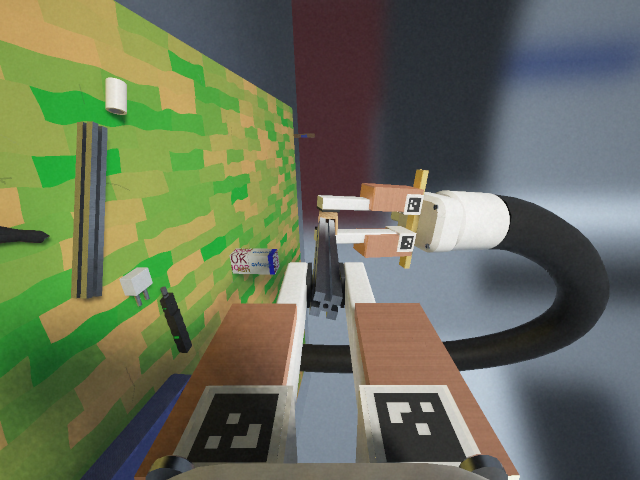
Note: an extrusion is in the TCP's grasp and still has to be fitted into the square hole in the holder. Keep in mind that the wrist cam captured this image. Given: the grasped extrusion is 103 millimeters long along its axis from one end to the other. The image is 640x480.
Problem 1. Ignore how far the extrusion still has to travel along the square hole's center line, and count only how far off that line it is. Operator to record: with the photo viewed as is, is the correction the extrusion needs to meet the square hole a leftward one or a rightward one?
Rightward
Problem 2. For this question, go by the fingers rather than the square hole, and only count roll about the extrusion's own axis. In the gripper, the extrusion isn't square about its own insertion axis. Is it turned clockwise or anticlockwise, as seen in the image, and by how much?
clockwise, 14.5°
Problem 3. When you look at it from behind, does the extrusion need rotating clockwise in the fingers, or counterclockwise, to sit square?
counterclockwise
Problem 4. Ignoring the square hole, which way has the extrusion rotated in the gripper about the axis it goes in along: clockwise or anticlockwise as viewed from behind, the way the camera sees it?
clockwise
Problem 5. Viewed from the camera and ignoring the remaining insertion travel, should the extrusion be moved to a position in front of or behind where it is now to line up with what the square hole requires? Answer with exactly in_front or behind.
behind
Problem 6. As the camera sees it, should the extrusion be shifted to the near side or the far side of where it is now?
the far side
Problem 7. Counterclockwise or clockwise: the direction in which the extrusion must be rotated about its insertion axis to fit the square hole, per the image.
counterclockwise
